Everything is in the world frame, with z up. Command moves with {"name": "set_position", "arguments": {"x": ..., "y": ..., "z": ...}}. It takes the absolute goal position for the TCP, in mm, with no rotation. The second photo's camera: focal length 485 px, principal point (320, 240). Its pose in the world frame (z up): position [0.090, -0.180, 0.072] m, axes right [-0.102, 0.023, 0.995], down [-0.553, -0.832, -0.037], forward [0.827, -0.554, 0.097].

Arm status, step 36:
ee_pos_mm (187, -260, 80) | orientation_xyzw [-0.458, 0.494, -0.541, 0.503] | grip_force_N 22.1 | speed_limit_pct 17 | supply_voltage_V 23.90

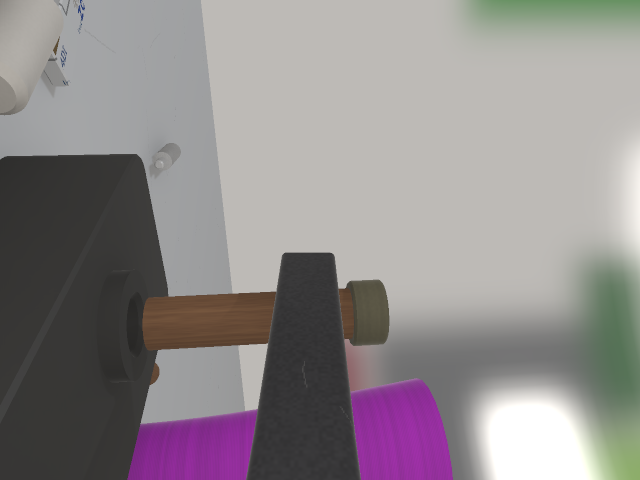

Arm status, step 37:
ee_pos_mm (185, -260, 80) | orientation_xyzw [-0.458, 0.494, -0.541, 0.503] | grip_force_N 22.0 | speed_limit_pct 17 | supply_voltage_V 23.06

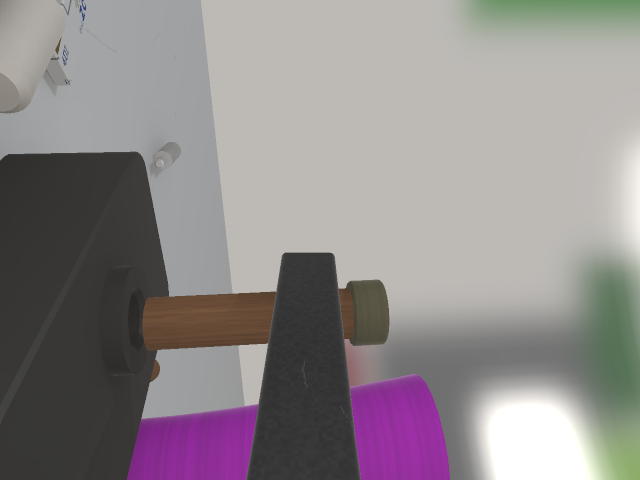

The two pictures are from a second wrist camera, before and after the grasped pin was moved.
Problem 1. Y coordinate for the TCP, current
-260 mm

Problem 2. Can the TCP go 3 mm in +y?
{"name": "set_position", "arguments": {"x": 185, "y": -257, "z": 80}}
